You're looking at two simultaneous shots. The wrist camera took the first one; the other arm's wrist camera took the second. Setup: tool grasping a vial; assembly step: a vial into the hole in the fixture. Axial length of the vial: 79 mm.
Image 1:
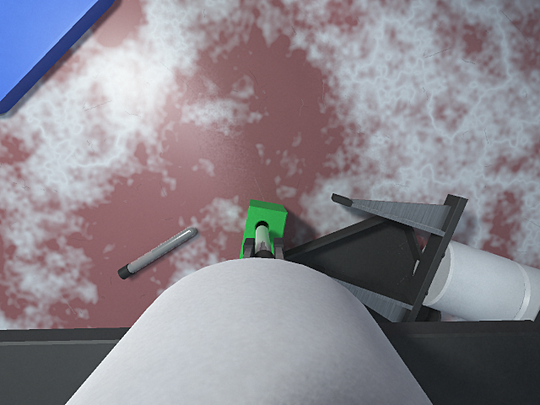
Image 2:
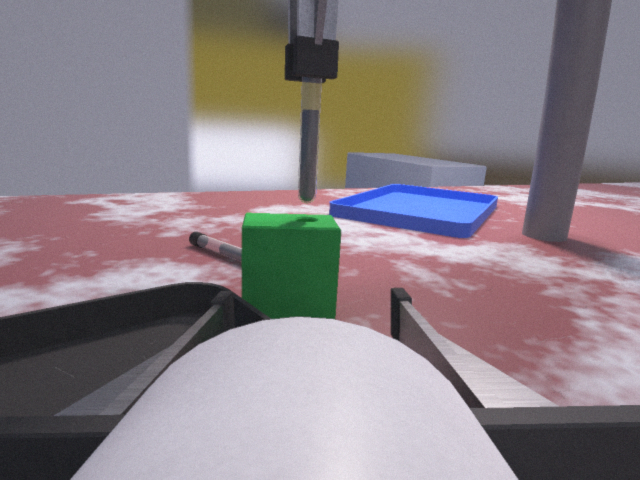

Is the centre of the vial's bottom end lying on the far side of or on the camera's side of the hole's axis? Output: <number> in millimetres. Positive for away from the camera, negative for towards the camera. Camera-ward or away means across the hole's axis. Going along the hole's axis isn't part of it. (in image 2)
0.4
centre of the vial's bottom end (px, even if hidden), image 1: [261, 230]
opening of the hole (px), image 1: [262, 228]
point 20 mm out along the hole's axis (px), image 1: [262, 233]
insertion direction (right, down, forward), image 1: [-0.05, -0.12, 0.99]
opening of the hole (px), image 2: [306, 219]
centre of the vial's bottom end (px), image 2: [306, 203]
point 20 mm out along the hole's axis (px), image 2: [308, 178]
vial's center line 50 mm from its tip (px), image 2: [311, 95]
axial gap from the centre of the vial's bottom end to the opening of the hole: 8.0 mm
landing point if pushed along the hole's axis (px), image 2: [305, 219]
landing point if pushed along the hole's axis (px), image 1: [261, 228]
